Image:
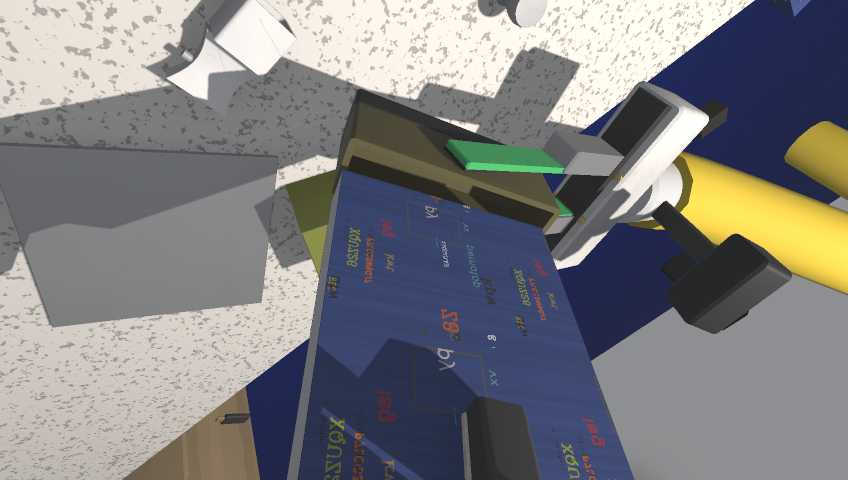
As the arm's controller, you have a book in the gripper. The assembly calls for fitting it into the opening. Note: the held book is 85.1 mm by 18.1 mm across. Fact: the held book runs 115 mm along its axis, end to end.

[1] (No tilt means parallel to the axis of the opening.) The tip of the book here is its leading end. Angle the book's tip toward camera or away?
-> away
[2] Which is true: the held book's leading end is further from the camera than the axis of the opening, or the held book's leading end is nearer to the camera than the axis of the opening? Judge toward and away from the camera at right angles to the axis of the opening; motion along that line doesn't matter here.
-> Further
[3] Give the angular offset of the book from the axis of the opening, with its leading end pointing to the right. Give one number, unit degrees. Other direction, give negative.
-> +1.4
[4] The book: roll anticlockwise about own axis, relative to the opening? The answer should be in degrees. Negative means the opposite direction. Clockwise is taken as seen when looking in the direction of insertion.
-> +1.3
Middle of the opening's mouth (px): [451, 202]
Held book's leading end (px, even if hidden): [440, 215]
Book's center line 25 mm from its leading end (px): [446, 261]
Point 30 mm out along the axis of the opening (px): [461, 251]
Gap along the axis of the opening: 6 mm
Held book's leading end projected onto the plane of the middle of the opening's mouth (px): [439, 207]
